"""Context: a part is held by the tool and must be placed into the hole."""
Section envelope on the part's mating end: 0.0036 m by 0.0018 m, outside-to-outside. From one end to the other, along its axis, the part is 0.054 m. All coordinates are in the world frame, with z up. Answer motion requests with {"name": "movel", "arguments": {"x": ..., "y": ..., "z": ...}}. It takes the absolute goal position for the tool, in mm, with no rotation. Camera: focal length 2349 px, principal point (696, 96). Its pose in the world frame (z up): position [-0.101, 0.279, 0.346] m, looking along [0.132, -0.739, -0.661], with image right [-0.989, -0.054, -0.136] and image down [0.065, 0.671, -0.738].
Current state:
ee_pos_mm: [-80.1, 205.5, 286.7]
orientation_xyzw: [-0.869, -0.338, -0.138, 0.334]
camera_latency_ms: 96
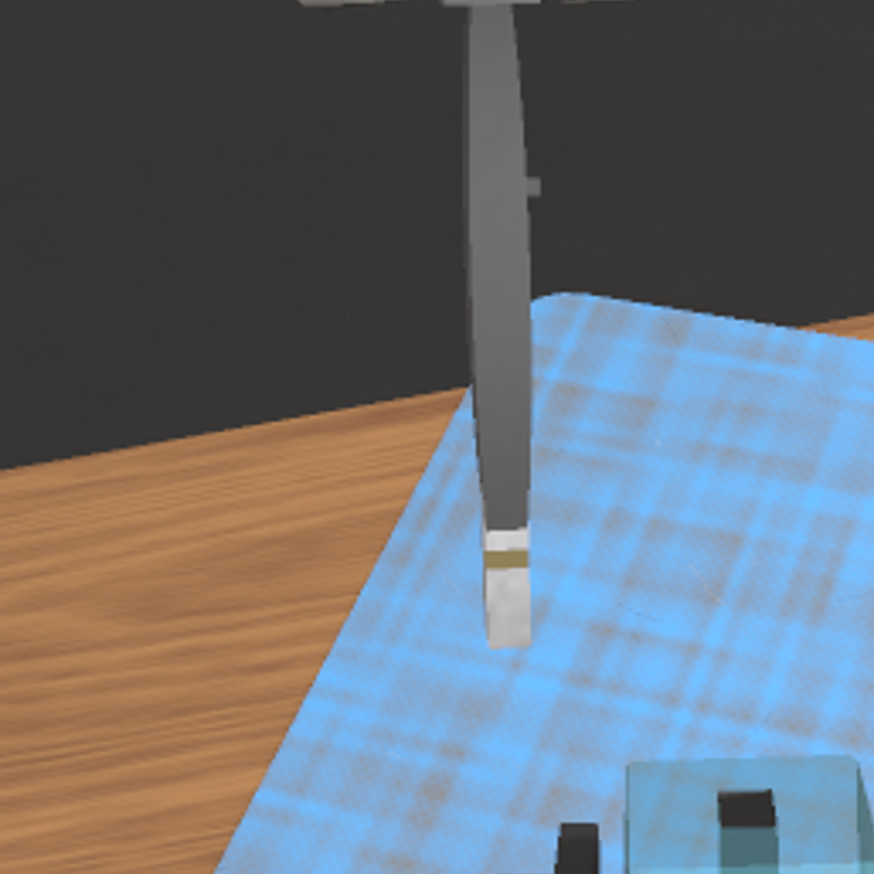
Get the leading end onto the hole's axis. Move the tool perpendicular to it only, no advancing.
{"name": "movel", "arguments": {"x": -90.2, "y": 207.2, "z": 287.4}}
